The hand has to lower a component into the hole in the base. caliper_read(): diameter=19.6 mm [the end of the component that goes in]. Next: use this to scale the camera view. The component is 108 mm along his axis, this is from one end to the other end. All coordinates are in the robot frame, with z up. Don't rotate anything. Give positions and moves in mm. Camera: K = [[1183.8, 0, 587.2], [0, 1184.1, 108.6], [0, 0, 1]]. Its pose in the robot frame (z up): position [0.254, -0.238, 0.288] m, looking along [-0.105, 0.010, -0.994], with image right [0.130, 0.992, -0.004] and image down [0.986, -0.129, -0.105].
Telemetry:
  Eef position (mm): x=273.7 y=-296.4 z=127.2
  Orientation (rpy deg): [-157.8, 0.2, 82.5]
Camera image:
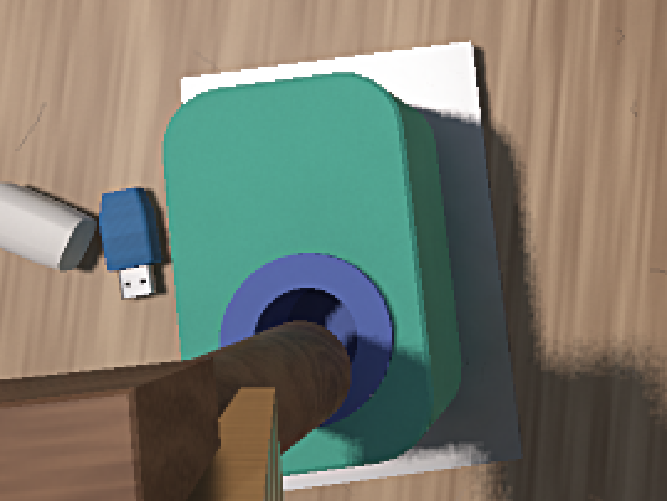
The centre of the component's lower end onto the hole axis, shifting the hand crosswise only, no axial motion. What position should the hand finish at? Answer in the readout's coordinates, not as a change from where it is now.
x=267.9 y=-295.7 z=127.2
